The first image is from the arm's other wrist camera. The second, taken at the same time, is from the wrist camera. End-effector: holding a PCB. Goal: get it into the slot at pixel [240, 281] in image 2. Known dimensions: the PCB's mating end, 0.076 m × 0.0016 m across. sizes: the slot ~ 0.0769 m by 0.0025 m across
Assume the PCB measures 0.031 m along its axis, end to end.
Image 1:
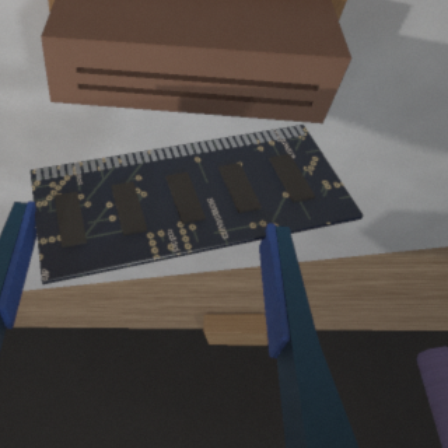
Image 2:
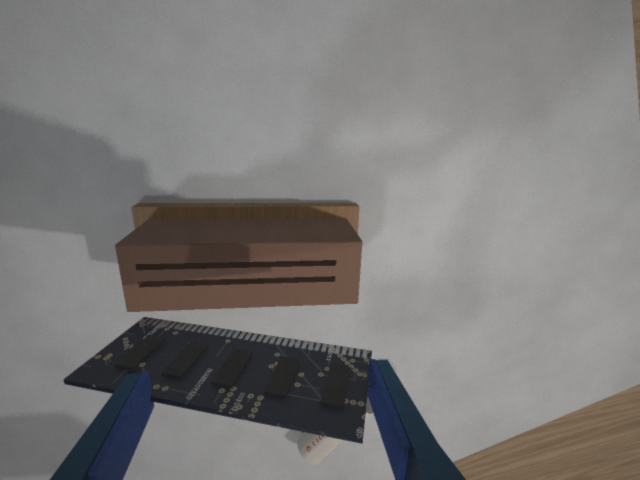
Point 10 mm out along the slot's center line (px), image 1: x=195, y=100

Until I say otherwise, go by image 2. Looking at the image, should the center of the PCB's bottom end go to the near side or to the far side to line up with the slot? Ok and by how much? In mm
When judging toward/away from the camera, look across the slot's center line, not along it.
1.7 mm to the near side
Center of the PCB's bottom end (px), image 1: x=172, y=147
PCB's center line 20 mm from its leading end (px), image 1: x=196, y=209
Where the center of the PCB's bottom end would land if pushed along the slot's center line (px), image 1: x=176, y=70
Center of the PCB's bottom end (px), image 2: x=251, y=334
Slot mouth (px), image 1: x=195, y=78

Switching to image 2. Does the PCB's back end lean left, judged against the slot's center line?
Yes

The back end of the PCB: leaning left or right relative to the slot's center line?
Left
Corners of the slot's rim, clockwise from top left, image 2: x=140, y=281, x=333, y=276, x=333, y=281, x=141, y=287
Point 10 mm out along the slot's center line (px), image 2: x=237, y=293
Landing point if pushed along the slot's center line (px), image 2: x=256, y=287
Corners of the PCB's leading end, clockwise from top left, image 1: x=36, y=168, x=298, y=124, x=296, y=128, x=37, y=172

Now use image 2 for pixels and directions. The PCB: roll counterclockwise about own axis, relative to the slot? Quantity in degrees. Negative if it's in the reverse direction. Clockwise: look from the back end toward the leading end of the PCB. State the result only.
0

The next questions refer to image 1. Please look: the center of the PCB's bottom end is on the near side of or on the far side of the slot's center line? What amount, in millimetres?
3.5 mm to the near side

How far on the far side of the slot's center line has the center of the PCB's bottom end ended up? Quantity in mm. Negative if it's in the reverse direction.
-3.5

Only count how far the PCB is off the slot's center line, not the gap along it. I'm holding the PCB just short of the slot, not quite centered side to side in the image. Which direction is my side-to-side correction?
Rightward.

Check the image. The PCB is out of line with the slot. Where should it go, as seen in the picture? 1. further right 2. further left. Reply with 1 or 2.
1
